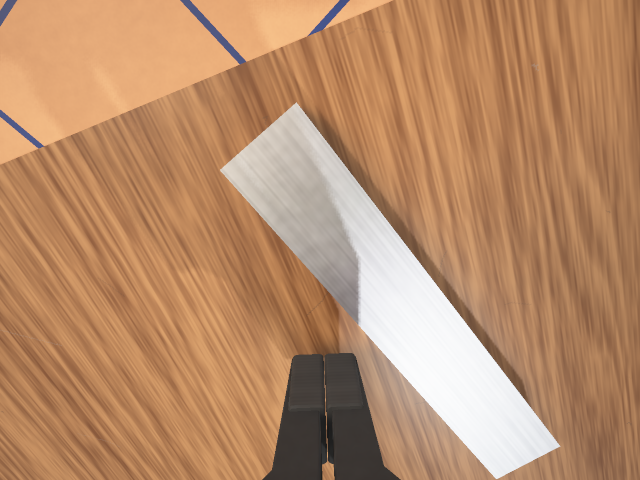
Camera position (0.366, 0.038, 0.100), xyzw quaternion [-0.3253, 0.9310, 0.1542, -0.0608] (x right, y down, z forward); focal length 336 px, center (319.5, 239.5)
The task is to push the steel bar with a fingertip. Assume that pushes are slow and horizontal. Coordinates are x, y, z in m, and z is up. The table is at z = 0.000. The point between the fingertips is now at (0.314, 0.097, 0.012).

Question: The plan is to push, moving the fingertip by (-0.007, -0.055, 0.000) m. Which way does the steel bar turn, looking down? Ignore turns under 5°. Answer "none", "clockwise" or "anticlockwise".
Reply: clockwise

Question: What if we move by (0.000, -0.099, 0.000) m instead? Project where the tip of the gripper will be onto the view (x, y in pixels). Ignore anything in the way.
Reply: (571, 129)

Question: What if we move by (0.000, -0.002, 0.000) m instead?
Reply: (328, 375)

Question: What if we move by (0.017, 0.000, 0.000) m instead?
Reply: (282, 353)
